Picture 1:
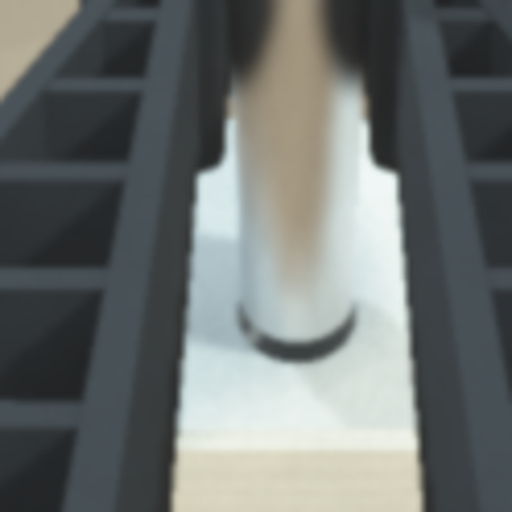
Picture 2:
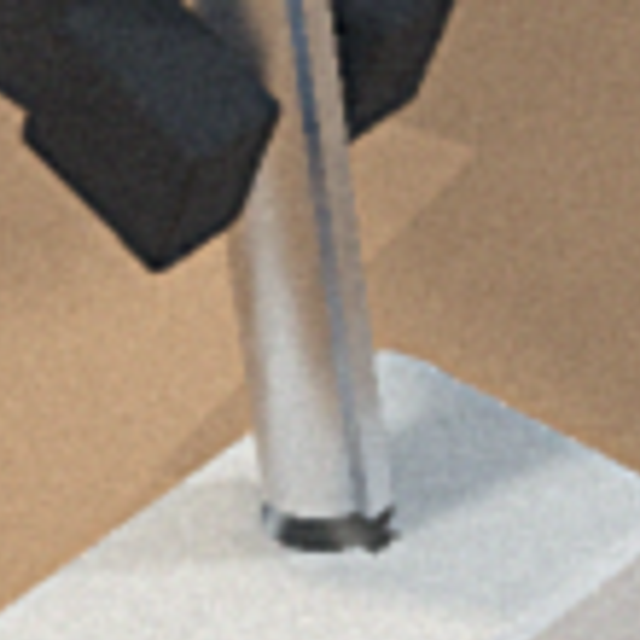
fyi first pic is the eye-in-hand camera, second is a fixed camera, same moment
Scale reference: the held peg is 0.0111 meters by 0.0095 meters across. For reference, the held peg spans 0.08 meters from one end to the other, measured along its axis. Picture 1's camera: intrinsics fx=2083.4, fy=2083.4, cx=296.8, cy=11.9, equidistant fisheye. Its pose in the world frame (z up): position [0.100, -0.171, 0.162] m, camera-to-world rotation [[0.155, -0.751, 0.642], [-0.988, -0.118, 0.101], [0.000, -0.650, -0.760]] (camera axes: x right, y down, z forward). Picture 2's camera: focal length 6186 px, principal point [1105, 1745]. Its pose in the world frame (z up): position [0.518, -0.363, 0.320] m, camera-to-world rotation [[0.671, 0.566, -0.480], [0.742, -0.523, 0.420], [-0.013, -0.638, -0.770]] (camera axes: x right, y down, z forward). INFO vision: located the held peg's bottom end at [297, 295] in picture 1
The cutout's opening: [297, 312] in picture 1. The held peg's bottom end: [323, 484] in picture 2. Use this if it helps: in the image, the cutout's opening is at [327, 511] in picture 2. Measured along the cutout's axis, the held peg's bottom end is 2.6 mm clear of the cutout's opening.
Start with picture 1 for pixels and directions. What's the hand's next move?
It's lined up and straight, so guide it straight in.
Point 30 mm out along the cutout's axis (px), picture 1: [297, 92]
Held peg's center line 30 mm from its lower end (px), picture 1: [297, 69]
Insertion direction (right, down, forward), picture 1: [0.00, 0.65, 0.76]
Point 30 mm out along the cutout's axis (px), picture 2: [282, 189]
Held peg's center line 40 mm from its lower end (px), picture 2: [262, 44]
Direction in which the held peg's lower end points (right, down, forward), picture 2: [0.01, 0.64, 0.77]
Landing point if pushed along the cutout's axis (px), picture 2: [327, 511]
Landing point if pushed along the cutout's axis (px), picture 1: [297, 312]
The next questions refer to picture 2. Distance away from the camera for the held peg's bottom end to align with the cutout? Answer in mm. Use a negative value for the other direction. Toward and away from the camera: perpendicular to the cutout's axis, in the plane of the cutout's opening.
0.0
